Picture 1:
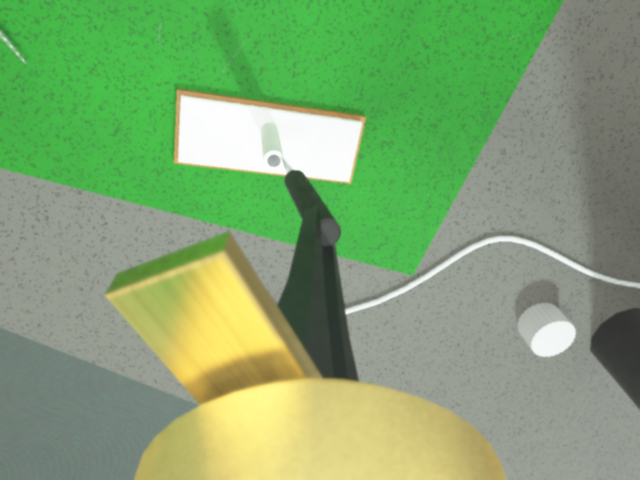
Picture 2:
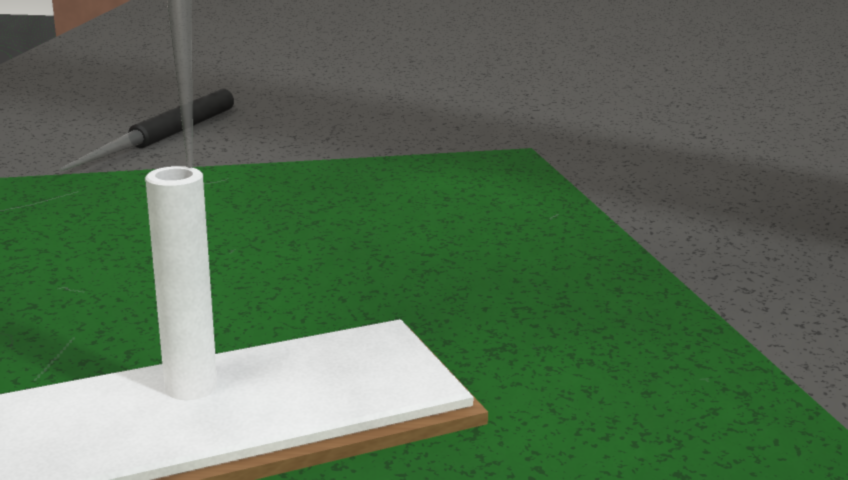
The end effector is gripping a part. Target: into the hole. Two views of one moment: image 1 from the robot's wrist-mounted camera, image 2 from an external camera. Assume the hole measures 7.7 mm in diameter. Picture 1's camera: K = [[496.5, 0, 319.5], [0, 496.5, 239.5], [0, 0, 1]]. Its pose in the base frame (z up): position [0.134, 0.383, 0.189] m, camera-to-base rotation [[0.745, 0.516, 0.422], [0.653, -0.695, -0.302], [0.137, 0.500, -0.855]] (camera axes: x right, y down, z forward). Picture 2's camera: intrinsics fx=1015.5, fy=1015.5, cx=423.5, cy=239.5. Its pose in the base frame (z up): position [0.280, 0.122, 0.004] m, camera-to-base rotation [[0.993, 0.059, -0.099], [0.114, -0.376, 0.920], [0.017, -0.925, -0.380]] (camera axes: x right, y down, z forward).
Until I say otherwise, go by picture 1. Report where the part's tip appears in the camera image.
(282, 157)
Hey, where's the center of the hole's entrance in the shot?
(273, 161)
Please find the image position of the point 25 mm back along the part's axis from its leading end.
(288, 168)
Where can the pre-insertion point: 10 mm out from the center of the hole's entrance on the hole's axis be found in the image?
(275, 168)
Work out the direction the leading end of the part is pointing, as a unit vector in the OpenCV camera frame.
[-0.20, -0.37, 0.91]
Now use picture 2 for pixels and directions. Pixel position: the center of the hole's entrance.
(174, 174)
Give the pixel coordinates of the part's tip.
(190, 167)
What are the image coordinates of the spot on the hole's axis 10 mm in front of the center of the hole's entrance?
(170, 127)
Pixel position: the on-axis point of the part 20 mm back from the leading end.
(183, 71)
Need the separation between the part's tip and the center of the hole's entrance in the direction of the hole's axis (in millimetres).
0.2
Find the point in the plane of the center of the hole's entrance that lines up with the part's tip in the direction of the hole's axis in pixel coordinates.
(190, 168)
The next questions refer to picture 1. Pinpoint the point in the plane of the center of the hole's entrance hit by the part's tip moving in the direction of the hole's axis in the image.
(282, 157)
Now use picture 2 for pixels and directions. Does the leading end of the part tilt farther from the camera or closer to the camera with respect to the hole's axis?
closer
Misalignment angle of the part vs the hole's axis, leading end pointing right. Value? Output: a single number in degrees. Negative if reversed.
0
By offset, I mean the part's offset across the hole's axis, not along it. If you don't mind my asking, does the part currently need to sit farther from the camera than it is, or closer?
closer
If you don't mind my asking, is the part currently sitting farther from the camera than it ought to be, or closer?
farther
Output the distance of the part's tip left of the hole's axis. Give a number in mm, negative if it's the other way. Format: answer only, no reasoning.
-3.4
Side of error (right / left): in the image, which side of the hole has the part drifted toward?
Right
